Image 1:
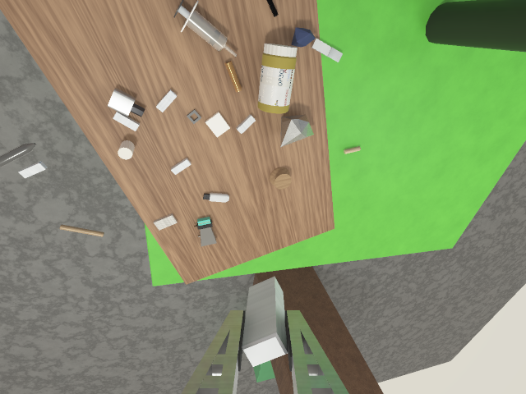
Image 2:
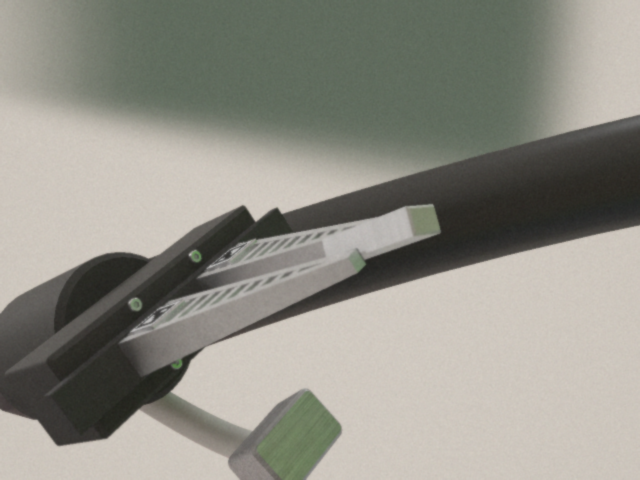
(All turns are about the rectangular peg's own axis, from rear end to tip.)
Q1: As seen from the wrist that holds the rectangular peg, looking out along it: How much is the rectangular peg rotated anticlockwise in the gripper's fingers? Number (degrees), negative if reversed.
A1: +26
